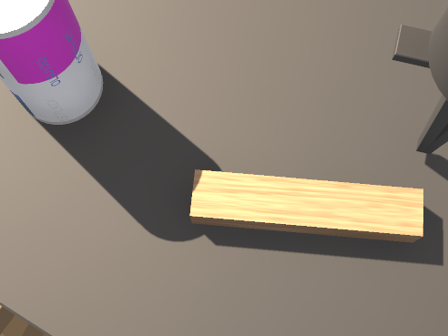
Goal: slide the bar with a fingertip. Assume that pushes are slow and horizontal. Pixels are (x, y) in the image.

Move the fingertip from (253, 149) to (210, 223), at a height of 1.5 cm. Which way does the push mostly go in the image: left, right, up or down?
down

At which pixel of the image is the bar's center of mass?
(305, 206)

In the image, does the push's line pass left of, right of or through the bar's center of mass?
Left of it

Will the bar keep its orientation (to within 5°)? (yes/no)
no
